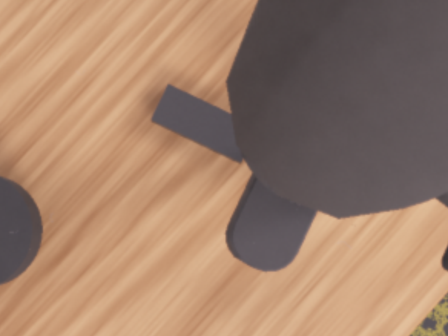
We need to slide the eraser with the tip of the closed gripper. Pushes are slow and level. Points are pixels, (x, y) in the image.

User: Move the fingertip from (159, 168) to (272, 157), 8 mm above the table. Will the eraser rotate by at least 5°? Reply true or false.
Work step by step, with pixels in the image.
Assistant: In the image, it goes mostly right.
The center of mass is at (204, 124).
The push's line passes below the center of mass.
Pushing right, below the center of mass, turns it counterclockwise.
Answer: true
